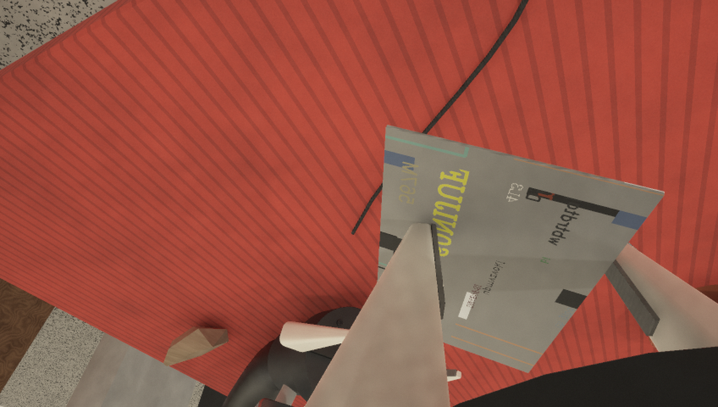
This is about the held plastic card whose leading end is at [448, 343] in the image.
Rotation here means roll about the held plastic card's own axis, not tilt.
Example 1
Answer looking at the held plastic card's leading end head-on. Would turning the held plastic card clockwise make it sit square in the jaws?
yes
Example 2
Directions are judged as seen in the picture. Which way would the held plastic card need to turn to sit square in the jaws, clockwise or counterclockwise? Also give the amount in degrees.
counterclockwise, 16°
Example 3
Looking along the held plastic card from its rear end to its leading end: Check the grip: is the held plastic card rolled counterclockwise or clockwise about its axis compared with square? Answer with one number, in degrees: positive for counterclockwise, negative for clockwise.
-16
